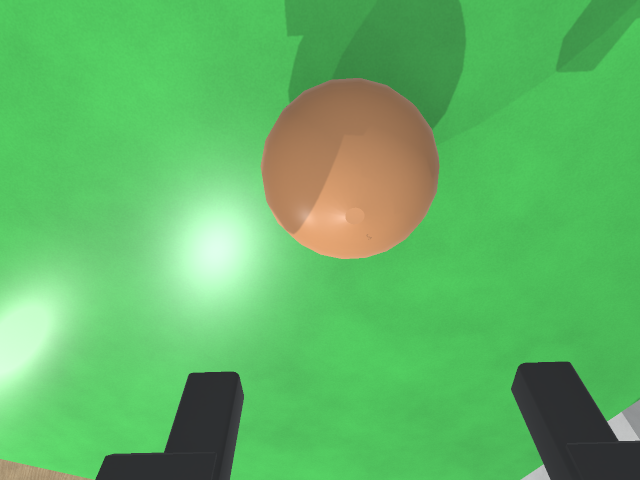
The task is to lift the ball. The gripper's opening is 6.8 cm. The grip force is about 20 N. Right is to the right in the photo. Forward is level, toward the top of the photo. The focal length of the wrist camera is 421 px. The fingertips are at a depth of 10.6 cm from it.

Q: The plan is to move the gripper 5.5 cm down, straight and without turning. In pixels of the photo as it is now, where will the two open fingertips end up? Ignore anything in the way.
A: [265, 256] and [455, 249]

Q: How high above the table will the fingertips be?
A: 2.6 cm

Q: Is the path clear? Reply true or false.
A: true
